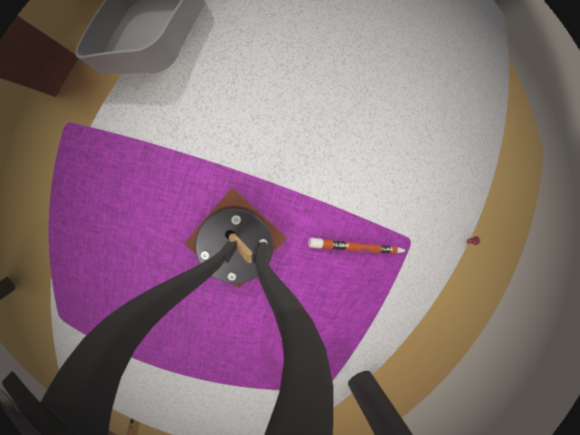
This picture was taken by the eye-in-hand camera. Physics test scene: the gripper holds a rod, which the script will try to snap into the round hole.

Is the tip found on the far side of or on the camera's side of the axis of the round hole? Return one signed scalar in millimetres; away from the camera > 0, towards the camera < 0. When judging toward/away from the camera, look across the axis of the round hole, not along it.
1.2
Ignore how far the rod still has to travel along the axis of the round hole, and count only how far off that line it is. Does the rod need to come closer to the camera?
Yes.
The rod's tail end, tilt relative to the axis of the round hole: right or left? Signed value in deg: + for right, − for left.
13
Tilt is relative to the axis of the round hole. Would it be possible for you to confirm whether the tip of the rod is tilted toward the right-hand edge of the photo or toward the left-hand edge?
It is tilted toward the left-hand edge.
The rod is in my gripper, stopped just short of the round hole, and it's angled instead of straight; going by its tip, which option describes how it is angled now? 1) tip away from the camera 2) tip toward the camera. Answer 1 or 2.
1
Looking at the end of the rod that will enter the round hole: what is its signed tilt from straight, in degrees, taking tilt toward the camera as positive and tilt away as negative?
-5°
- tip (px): (232, 237)
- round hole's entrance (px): (230, 234)
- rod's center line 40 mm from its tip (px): (246, 253)
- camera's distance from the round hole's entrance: 16.0 cm
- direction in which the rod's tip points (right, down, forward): [-0.43, -0.17, 0.89]
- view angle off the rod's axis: 18 degrees
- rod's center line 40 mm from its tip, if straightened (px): (229, 257)
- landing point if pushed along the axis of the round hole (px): (233, 236)
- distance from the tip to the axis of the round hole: 2.9 mm
